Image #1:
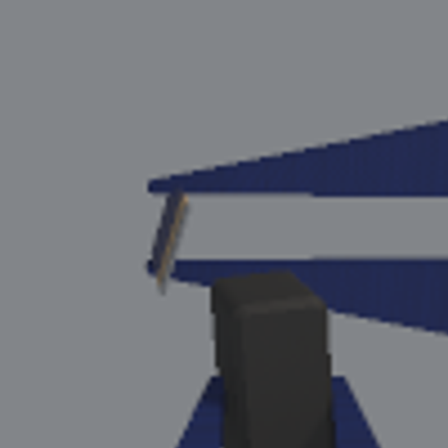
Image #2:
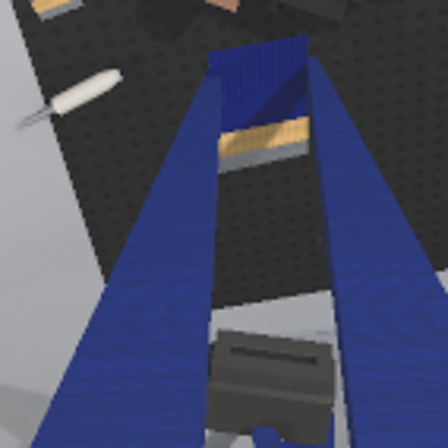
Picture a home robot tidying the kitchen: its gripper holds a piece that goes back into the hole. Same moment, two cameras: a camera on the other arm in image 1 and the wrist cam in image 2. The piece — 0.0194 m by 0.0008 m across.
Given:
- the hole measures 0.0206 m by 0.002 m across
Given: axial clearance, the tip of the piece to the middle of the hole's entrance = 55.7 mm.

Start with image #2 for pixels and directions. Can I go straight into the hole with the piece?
Not yet. Tilt the piece's rear end 6° to the right and 3° further from the camera, pivoting on its leading end. Turn it 21° clockwise, as seen from its rear end. Shift the piece 8 mm to the right and 4 mm nearer to the camera. Then push it straight in.

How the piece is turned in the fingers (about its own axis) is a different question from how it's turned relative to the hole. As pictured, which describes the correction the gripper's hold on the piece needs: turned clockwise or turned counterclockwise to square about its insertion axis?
It needs to be turned clockwise.

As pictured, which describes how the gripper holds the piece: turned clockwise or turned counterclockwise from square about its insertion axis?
It's held turned counterclockwise from square.
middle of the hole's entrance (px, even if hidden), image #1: x=252, y=365
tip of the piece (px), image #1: x=175, y=252
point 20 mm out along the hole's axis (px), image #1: x=229, y=331
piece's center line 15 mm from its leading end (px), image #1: x=169, y=231
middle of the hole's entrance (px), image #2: x=273, y=354
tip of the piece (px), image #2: x=262, y=162
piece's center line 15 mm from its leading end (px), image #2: x=260, y=106
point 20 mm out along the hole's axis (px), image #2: x=281, y=298
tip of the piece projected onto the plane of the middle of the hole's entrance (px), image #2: x=243, y=335
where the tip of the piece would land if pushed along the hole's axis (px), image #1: x=222, y=320

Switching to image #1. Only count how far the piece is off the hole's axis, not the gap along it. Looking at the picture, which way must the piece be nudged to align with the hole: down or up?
Down

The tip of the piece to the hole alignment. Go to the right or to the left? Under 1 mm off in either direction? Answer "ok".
right

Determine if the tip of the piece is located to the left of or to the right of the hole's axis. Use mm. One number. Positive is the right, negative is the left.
-5
